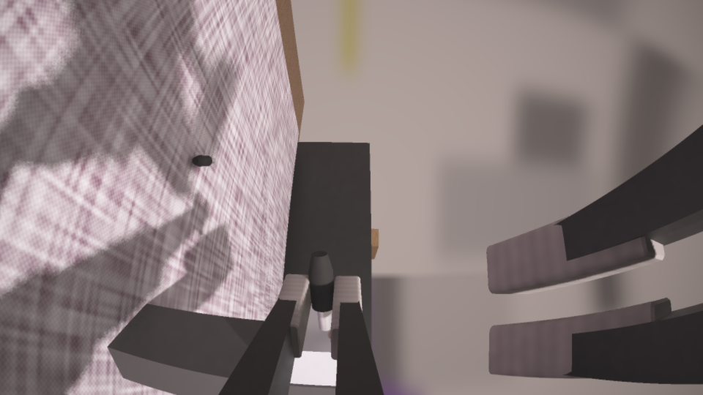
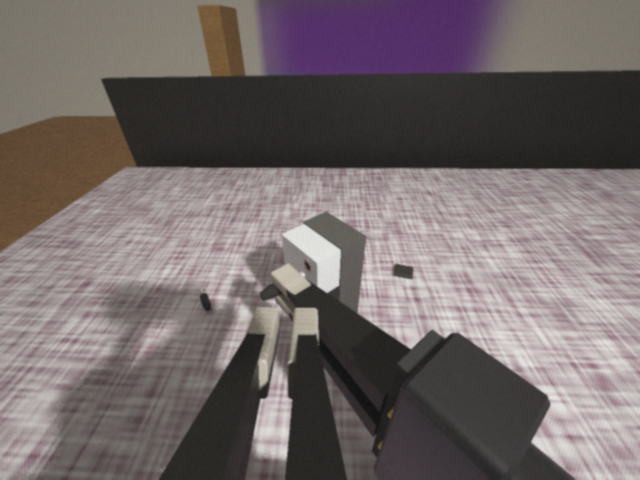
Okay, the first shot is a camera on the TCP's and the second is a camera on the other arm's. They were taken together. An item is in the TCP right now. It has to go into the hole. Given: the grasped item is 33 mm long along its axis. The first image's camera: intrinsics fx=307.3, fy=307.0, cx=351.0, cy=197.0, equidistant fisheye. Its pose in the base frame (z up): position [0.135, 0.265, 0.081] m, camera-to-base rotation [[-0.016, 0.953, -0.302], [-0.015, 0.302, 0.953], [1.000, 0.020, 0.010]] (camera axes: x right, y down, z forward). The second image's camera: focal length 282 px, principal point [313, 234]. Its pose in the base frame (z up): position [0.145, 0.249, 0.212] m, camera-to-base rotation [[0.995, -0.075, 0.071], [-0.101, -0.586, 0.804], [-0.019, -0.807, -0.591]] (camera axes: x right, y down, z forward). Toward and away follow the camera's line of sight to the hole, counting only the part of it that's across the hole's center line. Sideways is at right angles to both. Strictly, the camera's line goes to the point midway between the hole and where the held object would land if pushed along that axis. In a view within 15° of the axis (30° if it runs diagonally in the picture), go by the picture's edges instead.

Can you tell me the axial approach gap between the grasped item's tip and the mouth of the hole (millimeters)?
3.5 mm
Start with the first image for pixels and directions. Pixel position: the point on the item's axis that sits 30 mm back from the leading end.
[319, 262]
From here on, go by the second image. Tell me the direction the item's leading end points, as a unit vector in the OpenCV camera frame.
[0.82, -0.39, 0.41]
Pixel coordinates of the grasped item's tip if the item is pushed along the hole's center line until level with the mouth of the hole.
[307, 271]
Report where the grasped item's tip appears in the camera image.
[304, 274]
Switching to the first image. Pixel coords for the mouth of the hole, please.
[338, 334]
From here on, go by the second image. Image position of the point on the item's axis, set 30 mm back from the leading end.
[265, 294]
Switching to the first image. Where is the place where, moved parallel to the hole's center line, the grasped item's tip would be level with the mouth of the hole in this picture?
[325, 334]
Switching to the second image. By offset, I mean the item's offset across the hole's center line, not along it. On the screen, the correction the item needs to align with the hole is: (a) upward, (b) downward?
(a) upward
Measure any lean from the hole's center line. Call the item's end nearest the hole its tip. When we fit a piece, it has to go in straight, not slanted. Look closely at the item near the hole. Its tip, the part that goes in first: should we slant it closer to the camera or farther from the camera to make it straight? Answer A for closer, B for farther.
B
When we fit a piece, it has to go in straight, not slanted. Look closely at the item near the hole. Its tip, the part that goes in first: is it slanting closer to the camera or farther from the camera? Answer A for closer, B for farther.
A
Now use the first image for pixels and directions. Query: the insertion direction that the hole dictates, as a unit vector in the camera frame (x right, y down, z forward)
[-0.02, 0.96, 0.26]
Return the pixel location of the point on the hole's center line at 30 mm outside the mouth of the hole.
[338, 273]
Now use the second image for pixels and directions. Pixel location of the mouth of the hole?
[307, 266]
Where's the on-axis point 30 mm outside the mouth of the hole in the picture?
[270, 286]
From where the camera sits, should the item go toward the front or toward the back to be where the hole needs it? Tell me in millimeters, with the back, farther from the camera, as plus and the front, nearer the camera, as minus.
-4.0 mm
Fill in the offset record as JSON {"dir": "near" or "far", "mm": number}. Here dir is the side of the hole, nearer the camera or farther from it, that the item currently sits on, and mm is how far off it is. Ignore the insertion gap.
{"dir": "far", "mm": 4.0}
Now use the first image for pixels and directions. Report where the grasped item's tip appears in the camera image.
[325, 328]
